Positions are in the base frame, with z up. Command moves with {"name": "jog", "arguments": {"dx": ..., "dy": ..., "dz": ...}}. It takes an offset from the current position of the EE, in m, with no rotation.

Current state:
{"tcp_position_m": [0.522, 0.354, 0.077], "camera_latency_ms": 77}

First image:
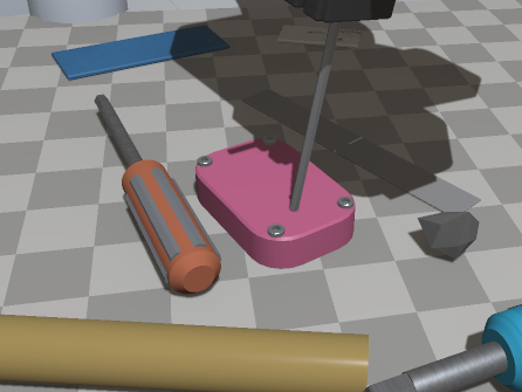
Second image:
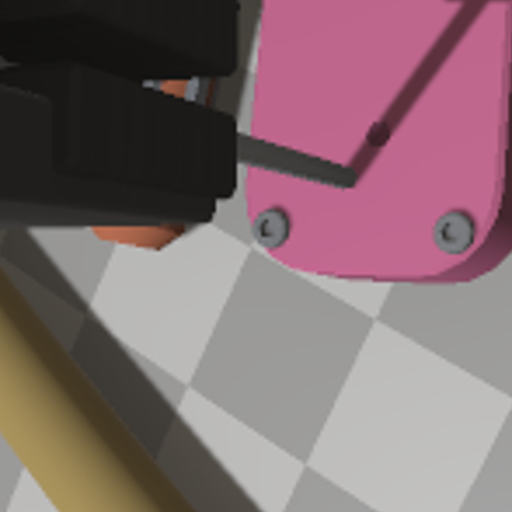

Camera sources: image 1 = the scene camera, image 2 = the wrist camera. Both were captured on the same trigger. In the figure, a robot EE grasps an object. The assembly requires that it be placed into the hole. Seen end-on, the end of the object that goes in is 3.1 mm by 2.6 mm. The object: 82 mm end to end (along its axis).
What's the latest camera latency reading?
77 ms
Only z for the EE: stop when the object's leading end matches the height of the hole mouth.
{"name": "jog", "arguments": {"dx": 0.000, "dy": 0.000, "dz": 0.000}}
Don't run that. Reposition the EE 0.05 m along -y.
{"name": "jog", "arguments": {"dx": 0.000, "dy": -0.050, "dz": 0.000}}
